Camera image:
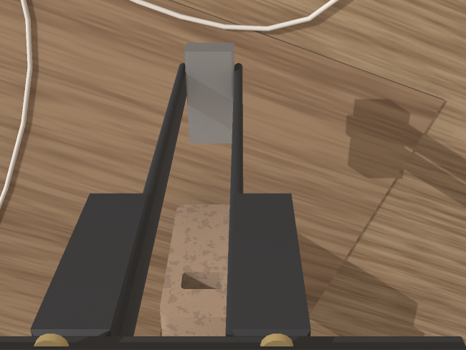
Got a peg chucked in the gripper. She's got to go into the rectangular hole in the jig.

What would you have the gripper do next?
Shift the peg 6.4 mm to the left. Then guide it straight in.
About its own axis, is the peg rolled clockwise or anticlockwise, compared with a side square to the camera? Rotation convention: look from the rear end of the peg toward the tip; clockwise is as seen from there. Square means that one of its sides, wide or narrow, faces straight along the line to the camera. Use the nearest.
clockwise
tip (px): [212, 137]
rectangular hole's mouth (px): [202, 280]
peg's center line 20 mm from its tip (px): [210, 92]
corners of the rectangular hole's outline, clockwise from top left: [182, 272], [223, 272], [222, 289], [180, 289]
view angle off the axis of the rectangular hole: 43 deg
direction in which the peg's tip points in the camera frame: [0.00, 0.90, 0.44]
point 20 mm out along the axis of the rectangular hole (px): [200, 247]
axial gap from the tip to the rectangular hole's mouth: 77.2 mm
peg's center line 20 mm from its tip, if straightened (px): [210, 92]
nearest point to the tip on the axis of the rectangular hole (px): [196, 137]
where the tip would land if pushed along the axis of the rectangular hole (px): [216, 279]
